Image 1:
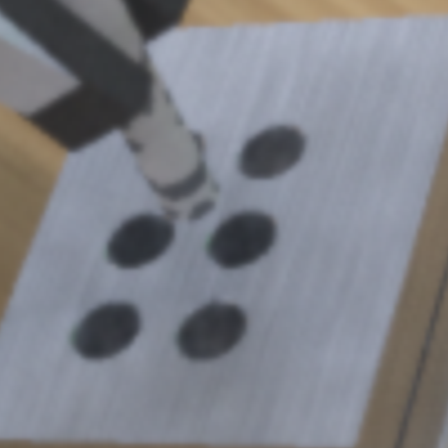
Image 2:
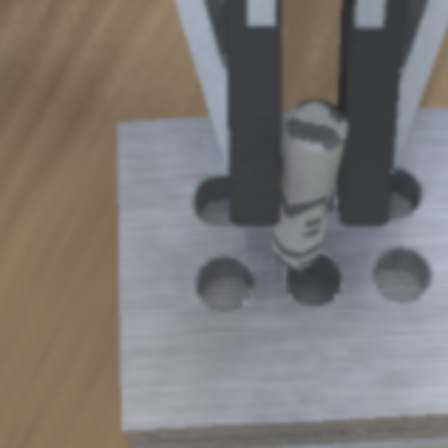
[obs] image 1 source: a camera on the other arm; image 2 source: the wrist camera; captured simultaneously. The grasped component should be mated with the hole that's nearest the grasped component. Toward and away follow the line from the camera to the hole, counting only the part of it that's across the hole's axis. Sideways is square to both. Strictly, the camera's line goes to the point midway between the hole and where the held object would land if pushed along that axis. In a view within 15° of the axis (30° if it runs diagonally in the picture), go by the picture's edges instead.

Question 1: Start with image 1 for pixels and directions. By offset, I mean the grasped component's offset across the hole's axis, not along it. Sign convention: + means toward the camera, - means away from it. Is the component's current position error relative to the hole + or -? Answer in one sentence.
The error is +.
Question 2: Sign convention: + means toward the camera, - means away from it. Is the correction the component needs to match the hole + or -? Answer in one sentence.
The correction is -.
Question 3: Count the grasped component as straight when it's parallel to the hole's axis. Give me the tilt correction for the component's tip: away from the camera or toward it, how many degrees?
Away from the camera, 3°
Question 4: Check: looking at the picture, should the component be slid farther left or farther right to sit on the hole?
Farther right
